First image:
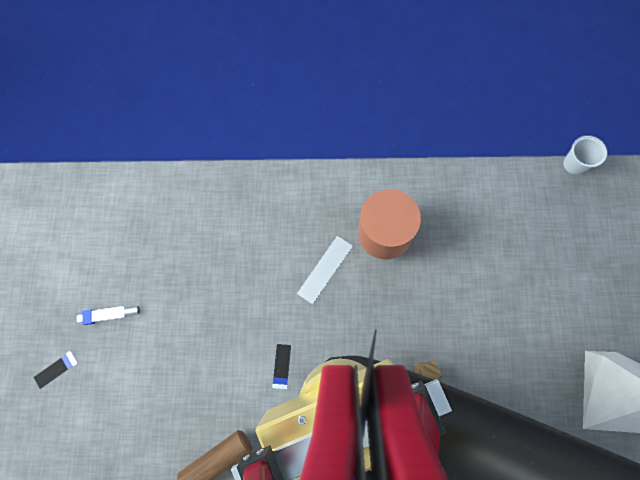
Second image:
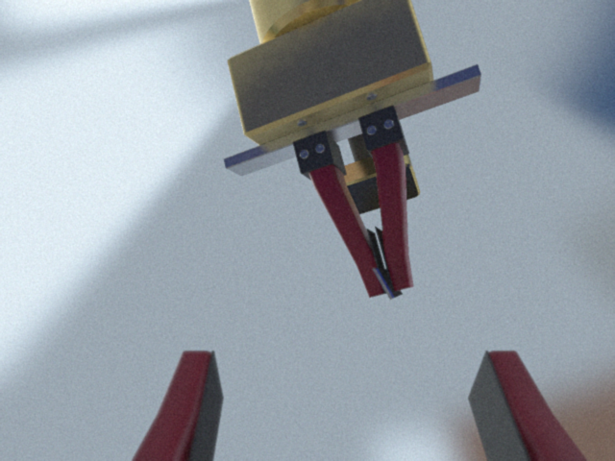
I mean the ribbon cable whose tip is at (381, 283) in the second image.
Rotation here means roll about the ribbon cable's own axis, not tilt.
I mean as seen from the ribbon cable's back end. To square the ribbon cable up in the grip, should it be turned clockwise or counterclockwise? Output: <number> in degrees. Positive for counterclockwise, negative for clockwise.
14.7
